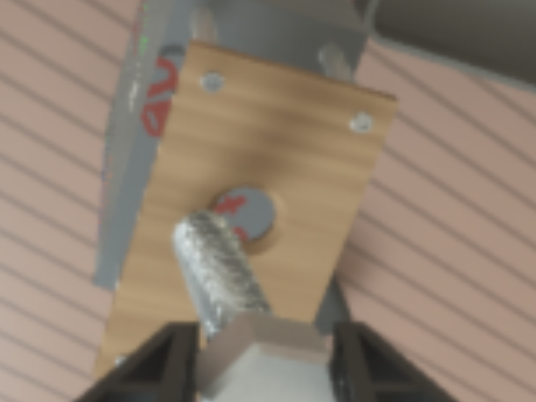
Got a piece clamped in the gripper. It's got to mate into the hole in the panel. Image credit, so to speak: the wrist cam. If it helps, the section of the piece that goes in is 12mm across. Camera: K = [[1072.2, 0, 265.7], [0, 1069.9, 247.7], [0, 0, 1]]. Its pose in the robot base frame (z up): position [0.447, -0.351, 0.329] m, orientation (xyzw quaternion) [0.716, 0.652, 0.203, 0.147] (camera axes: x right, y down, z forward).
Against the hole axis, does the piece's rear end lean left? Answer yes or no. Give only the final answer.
no

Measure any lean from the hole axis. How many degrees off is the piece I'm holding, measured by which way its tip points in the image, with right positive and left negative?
-7°

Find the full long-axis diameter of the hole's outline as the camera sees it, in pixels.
63

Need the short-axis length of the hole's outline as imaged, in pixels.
56

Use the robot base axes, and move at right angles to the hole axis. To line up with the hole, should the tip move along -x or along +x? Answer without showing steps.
-x

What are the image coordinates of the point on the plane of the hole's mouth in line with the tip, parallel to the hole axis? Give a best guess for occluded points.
(202, 235)

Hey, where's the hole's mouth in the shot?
(245, 220)

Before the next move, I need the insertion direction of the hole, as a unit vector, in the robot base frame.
[0.00, 0.00, -1.00]

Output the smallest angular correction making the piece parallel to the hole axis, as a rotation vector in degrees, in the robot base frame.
[6, 6, 0]

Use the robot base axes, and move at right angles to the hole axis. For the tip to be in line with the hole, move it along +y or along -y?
+y

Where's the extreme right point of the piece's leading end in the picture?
(231, 232)

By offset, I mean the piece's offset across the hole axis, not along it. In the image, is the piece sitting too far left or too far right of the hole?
Left

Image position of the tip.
(202, 237)

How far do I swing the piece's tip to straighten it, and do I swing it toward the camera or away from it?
6°, toward the camera

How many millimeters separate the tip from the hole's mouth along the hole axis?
1.0 mm

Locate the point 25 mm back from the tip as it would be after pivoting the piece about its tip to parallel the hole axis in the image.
(209, 305)

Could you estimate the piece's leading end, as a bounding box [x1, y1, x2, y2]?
[173, 210, 231, 265]

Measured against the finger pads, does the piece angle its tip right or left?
left
